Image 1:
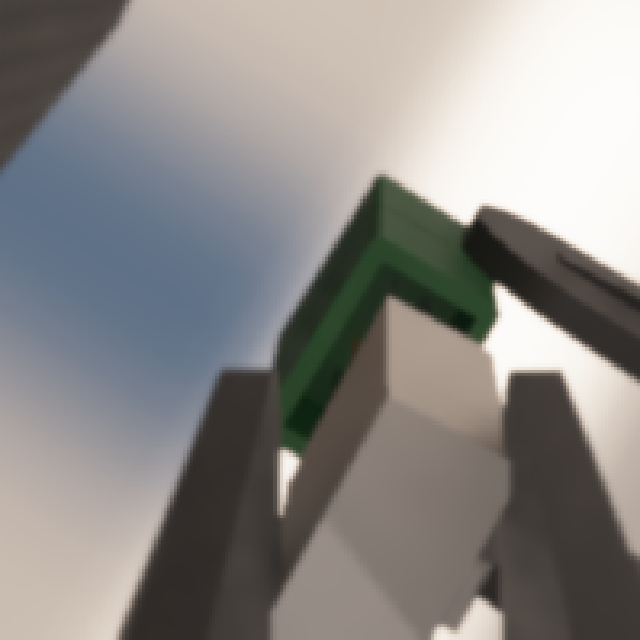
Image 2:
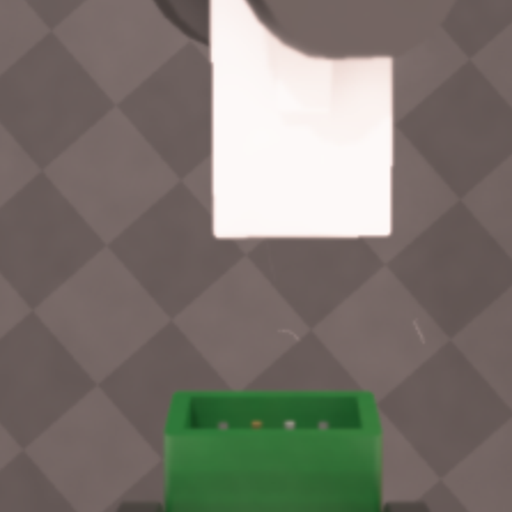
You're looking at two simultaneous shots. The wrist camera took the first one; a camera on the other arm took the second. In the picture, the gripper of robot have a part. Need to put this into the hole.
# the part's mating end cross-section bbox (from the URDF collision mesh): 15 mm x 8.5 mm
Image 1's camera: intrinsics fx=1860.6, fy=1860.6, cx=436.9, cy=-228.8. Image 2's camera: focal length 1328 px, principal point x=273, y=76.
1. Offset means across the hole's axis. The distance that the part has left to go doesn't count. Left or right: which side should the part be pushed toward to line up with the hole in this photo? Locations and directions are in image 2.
left

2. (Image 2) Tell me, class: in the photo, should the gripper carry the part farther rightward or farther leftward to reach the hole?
It should carry it farther leftward.
